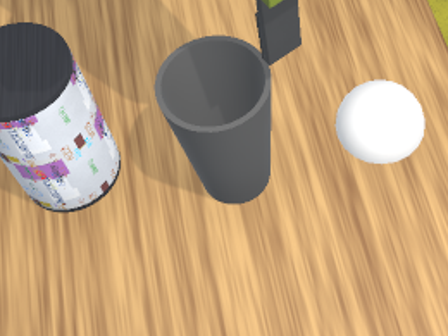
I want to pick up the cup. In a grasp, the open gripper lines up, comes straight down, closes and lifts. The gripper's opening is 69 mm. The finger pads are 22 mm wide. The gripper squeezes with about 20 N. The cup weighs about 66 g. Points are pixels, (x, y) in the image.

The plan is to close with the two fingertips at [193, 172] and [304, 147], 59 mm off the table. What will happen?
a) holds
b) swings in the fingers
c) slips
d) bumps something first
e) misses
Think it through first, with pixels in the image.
Way in: a finger hits the cup at [176, 124].
Answer: d
